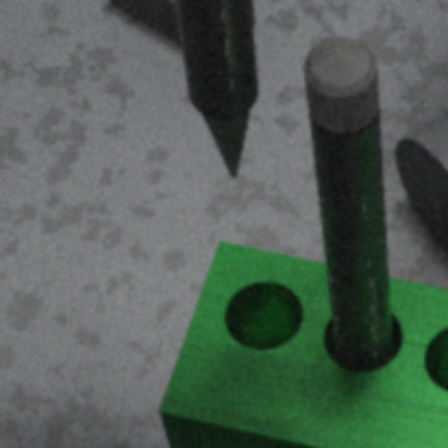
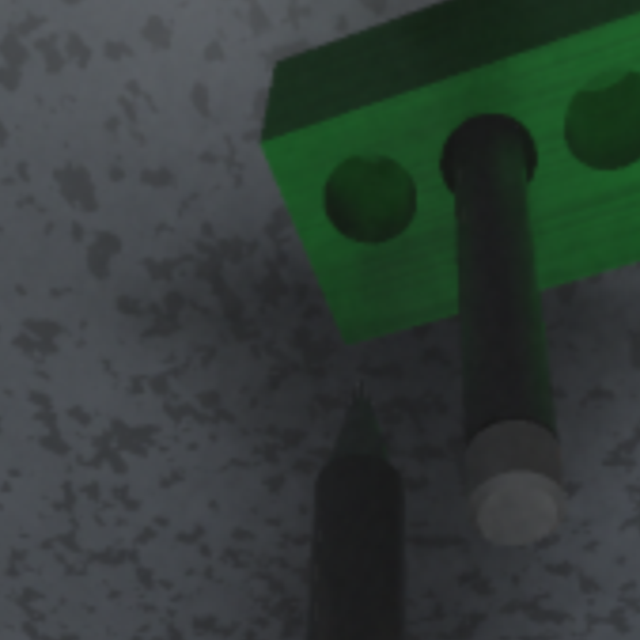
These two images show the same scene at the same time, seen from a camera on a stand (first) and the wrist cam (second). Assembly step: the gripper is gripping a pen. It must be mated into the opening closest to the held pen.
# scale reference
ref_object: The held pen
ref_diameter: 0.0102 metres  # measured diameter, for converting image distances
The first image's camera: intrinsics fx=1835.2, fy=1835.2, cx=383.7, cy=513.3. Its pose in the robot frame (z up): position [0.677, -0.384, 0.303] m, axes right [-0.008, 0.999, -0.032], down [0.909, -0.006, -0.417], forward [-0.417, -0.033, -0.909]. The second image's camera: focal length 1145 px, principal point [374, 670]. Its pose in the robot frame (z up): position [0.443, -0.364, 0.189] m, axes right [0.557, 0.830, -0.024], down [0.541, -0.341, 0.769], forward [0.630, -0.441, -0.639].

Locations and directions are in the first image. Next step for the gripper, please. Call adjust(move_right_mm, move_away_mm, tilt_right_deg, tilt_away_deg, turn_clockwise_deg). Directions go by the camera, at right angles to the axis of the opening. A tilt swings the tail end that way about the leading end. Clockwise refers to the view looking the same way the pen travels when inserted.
adjust(0.7, 0.7, -2, 0, 0)
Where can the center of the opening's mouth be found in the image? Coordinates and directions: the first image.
[263, 315]
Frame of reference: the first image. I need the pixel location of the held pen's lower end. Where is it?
[234, 175]
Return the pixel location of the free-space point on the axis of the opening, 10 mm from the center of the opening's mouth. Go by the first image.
[258, 285]
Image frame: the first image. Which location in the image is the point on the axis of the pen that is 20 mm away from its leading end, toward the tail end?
[224, 93]
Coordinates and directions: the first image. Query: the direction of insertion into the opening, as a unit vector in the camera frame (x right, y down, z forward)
[0.03, 0.42, 0.91]
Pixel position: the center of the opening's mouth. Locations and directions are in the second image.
[370, 200]
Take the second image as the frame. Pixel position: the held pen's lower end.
[360, 383]
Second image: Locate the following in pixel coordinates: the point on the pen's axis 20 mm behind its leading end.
[359, 487]
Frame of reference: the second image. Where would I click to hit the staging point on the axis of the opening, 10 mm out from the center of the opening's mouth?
[368, 235]
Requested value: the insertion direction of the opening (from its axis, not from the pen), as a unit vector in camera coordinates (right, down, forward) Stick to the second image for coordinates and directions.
[0.02, -0.77, 0.64]
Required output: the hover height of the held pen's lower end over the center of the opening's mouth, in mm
43.1 mm
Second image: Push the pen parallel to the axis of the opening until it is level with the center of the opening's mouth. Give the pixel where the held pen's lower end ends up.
[370, 206]
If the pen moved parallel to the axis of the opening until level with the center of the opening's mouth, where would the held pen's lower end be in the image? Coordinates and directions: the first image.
[260, 319]
